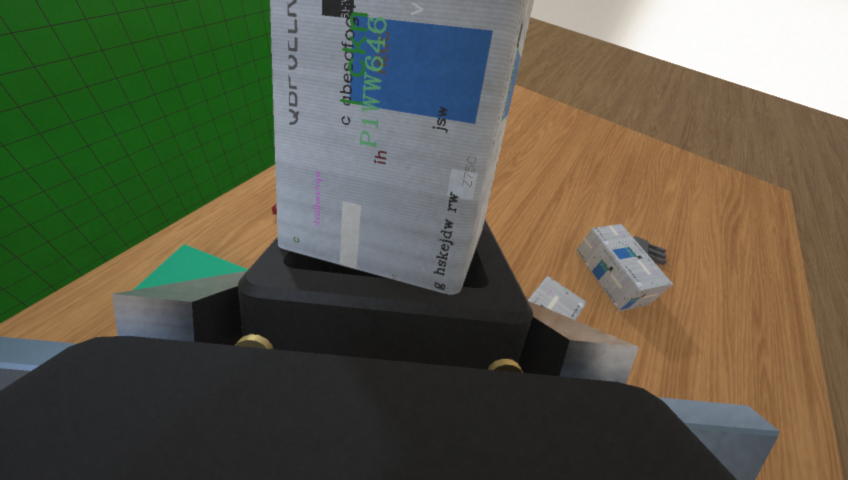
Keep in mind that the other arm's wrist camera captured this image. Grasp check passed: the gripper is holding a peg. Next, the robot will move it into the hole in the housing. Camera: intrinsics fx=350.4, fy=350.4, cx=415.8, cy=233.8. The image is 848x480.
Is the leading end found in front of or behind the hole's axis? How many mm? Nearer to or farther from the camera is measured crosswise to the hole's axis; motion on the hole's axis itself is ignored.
0.0 mm
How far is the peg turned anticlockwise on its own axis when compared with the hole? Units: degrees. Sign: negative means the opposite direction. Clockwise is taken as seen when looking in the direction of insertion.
-17
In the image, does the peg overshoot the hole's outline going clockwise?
Yes.
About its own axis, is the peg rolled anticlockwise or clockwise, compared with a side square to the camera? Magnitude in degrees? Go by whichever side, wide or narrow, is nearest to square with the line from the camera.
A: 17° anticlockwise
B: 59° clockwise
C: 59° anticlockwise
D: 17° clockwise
D
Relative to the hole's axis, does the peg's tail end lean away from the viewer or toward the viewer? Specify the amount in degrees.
0°
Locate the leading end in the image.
[394, 234]
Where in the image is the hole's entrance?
[392, 235]
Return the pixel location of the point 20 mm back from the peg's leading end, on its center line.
[403, 151]
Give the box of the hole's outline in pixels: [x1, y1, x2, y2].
[277, 199, 491, 289]
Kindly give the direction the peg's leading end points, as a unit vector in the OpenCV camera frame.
[-0.13, 0.91, 0.40]
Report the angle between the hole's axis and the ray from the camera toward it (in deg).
66
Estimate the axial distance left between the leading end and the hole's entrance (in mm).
0.3
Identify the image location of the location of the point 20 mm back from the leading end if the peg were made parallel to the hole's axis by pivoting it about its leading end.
[403, 151]
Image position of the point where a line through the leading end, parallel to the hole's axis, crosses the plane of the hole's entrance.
[394, 235]
